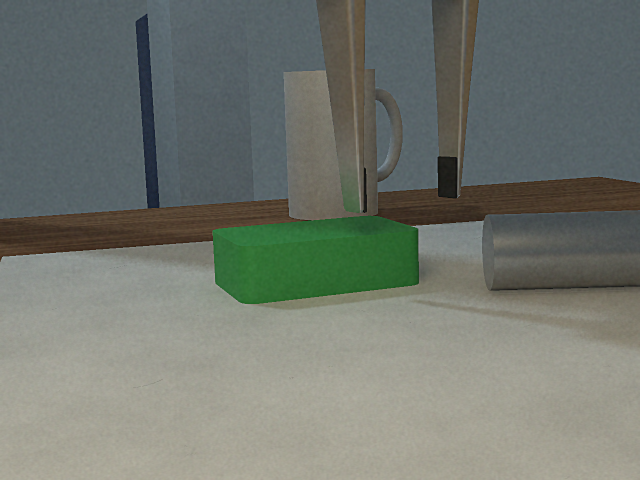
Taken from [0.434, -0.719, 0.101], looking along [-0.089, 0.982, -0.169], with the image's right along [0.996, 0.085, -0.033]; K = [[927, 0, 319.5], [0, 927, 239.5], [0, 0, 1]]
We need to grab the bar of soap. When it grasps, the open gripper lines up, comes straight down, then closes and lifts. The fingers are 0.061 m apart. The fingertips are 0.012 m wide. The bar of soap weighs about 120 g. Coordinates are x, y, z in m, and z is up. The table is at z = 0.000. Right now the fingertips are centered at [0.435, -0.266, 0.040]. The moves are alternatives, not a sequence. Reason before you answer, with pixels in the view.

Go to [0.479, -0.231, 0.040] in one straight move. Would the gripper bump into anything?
Path of the gripper's tip: [404, 204] to [489, 193]
Height above the table: 0.040 m to 0.040 m
Nothing is in the way.
Answer: No

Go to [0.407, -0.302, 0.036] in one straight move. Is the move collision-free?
Path of the gripper's tip: [404, 204] to [343, 224]
Height above the table: 0.040 m to 0.036 m
Nothing is in the way.
Answer: Yes
